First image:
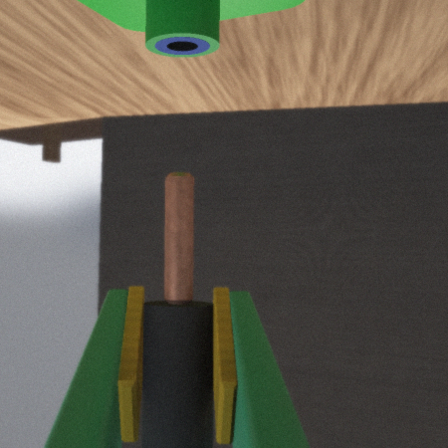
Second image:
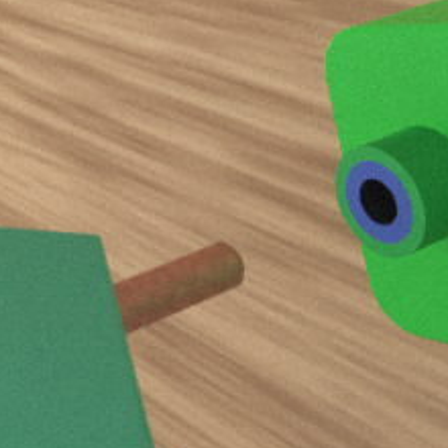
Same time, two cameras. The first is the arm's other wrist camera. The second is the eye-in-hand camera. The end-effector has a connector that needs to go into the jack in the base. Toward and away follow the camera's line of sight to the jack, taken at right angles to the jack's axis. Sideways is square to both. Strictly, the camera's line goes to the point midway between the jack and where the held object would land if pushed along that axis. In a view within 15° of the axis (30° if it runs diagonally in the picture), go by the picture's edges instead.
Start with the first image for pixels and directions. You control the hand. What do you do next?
It's lined up and straight, so guide it straight in.
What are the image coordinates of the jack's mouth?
[182, 46]
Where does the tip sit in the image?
[179, 173]
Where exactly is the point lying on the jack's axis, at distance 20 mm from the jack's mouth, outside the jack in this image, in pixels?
[180, 184]
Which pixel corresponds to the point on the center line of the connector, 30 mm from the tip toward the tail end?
[177, 393]
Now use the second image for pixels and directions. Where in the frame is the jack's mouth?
[378, 201]
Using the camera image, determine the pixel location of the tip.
[232, 262]
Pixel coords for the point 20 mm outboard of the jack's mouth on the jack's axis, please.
[218, 268]
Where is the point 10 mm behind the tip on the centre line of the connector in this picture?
[142, 299]
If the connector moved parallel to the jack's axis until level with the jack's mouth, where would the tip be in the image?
[379, 201]
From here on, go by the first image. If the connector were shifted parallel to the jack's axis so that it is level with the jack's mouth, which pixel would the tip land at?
[181, 45]
